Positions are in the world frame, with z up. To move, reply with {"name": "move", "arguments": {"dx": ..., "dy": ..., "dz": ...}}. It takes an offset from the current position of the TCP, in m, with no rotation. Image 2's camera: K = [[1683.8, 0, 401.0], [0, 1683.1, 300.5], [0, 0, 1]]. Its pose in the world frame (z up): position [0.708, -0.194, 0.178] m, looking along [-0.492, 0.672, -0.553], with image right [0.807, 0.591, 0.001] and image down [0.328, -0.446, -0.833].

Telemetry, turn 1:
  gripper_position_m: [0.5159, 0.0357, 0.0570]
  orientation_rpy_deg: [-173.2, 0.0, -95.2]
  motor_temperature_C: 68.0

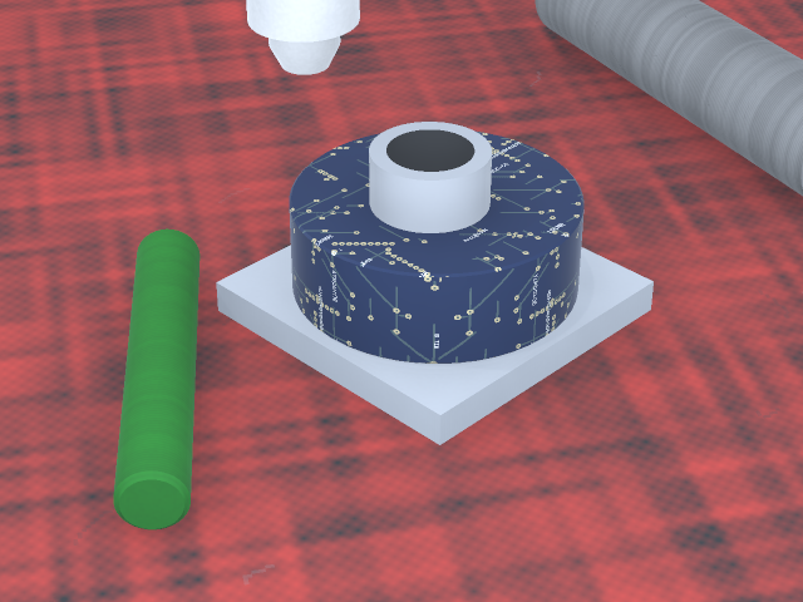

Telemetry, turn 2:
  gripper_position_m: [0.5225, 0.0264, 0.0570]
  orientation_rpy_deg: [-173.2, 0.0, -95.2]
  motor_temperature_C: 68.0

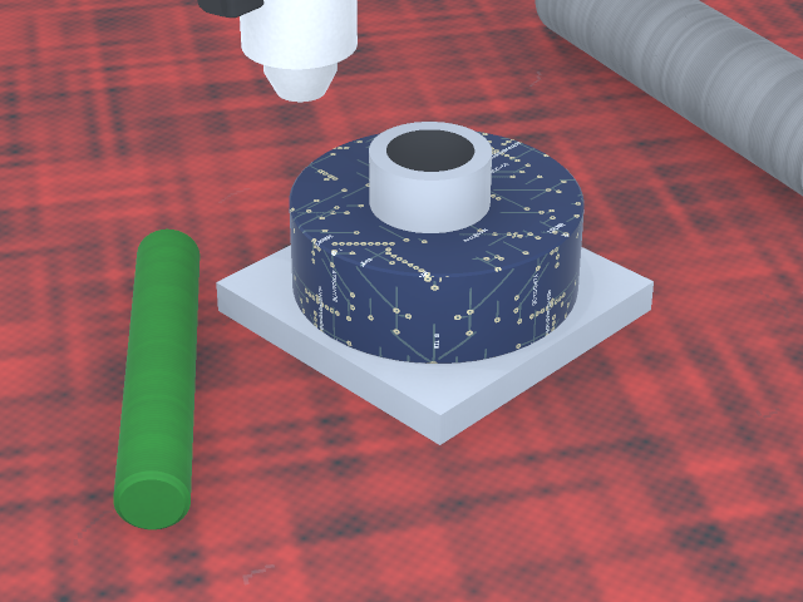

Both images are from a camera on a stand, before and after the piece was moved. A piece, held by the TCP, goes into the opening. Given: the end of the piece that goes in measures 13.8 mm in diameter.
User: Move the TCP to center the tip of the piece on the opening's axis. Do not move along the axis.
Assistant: {"name": "move", "arguments": {"dx": 0.0330, "dy": -0.0044, "dz": 0.0000}}
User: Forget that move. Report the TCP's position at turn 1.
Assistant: [0.5159, 0.0357, 0.0570]
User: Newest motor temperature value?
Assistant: 68.0 C
